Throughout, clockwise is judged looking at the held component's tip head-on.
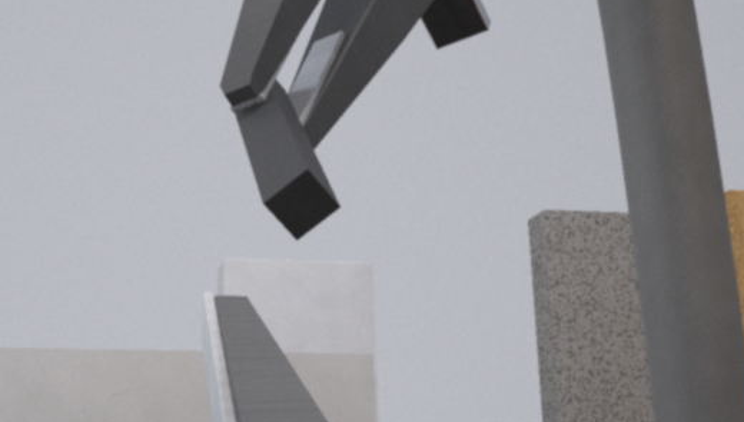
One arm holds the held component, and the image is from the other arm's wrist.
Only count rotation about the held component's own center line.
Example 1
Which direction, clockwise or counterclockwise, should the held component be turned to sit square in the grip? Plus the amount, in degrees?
clockwise, 8 degrees

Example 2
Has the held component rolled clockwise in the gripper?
no
